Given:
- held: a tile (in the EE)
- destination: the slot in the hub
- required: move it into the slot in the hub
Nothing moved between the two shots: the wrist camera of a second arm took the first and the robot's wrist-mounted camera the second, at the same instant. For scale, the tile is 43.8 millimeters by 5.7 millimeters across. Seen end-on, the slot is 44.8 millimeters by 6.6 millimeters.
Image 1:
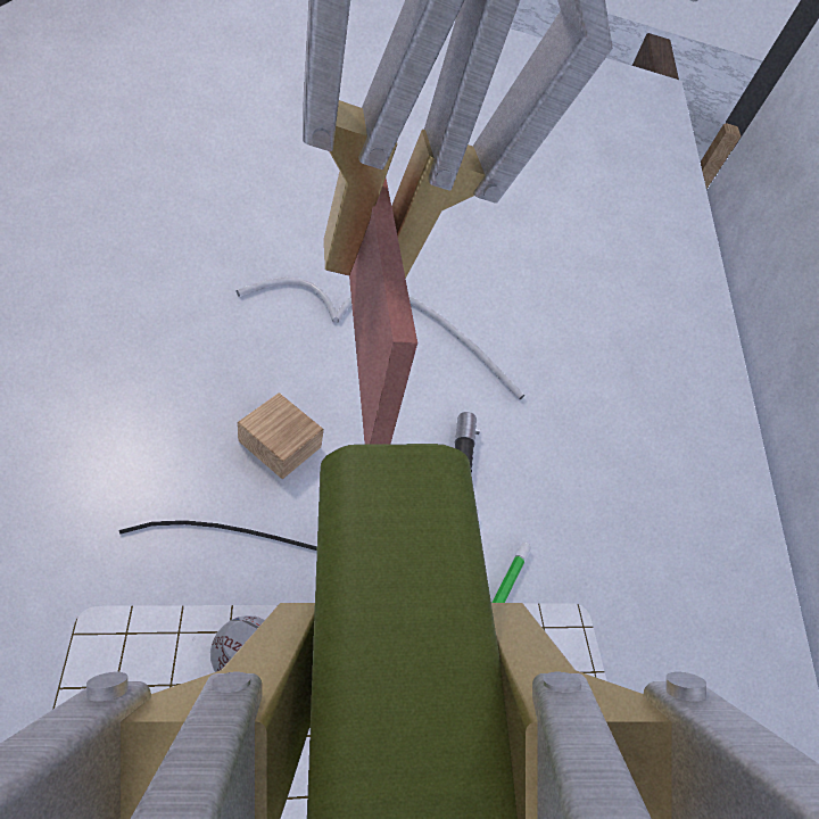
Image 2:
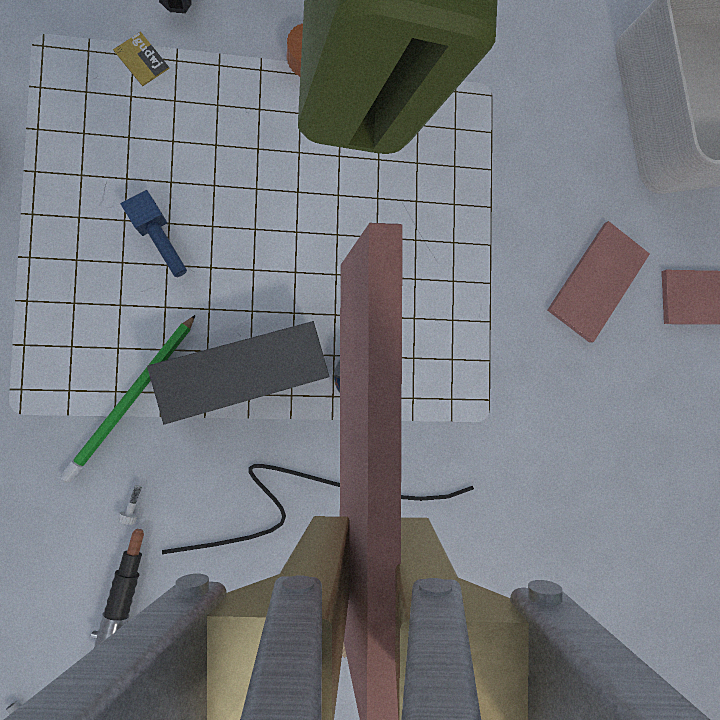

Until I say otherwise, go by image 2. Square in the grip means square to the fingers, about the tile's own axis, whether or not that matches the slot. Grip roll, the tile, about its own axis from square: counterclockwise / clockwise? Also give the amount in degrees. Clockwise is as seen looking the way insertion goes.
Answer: 10° clockwise

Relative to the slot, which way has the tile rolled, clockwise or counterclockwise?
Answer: counterclockwise

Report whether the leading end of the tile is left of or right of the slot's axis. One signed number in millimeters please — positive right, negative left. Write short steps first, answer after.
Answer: Tip at (365, 247), slot at (388, 104)
Gap along the axis ≈ 30.4 mm
Pushed straight in, it lands at (372, 101)
Its miss has a component of 16.3 px left
Scale that way ≈ 4.81 px/mm
Offset = 16.3 / 4.81 = 3.4 mm
Answer: -3.4

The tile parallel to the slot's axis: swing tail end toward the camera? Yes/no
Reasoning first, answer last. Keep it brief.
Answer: If it were straight, the tile would be seen about 77° from end-on
It's seen about 79° from end-on
Its tail end leans 79 - 77 = 2° away from the camera, so its tip points toward the camera
Answer: yes

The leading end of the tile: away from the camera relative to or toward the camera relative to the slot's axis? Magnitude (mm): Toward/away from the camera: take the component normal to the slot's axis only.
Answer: 1.0 mm toward

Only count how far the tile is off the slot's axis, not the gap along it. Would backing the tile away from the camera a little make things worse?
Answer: No

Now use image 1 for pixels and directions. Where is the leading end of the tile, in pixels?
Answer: (389, 408)

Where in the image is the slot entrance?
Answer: (379, 516)

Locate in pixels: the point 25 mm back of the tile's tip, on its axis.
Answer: (380, 340)

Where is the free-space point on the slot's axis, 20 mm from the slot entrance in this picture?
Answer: (376, 442)

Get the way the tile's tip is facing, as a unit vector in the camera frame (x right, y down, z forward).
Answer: [0.12, 0.75, -0.65]

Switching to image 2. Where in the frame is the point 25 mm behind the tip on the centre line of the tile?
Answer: (364, 369)

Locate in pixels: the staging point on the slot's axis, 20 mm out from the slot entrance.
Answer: (384, 199)

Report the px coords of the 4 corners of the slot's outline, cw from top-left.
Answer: (412, 37), (448, 46), (373, 148), (348, 144)

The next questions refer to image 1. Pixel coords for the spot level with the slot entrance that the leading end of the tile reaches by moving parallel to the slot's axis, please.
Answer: (395, 515)
